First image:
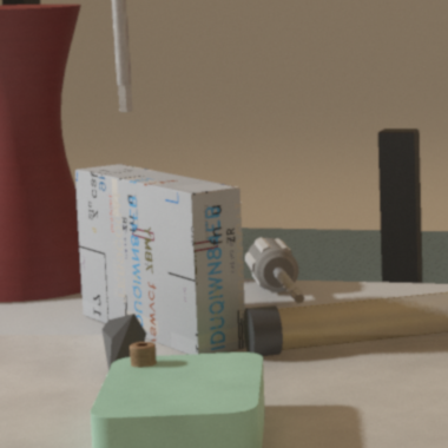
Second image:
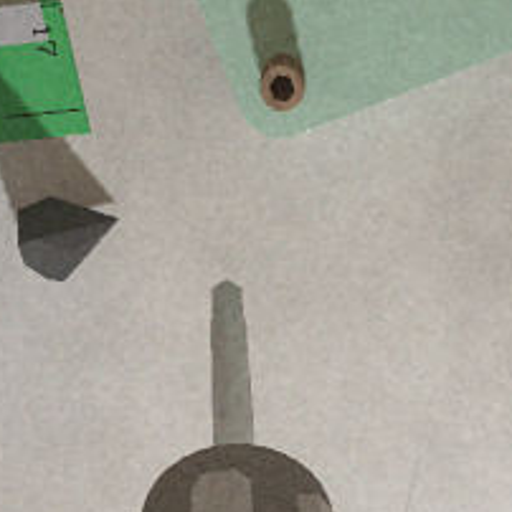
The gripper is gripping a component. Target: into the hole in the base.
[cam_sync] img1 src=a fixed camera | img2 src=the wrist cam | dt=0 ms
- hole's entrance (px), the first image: (142, 344)
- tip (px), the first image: (126, 111)
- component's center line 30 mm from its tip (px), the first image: (121, 28)
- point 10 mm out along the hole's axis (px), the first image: (141, 318)
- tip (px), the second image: (227, 295)
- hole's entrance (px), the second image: (282, 88)
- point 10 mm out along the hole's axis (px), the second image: (280, 104)
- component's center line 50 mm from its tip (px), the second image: (235, 467)
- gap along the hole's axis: 0.0854 m
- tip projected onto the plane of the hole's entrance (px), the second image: (258, 111)
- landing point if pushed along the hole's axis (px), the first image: (137, 340)
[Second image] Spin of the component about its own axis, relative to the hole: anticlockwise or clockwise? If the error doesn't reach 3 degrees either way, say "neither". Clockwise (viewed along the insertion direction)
clockwise
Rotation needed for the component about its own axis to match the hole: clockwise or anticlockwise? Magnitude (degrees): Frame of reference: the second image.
anticlockwise, 20 degrees
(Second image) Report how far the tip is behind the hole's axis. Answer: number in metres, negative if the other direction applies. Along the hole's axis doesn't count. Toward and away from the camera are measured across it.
0.0054
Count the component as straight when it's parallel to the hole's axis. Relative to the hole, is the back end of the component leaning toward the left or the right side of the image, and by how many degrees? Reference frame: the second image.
Toward the right side, 5 degrees
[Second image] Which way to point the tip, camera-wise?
Toward the camera.
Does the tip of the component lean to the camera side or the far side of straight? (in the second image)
It leans to the far side, by 3°.
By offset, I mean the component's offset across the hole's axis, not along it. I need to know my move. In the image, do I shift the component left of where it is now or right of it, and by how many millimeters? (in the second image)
Right of it, 4.0 mm
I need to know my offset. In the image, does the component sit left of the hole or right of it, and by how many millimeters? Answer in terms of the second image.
Left of it, 4.0 mm
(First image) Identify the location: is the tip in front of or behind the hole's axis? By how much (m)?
behind, 0.0065 m
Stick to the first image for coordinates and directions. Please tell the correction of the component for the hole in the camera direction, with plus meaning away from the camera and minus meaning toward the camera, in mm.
-6.5 mm
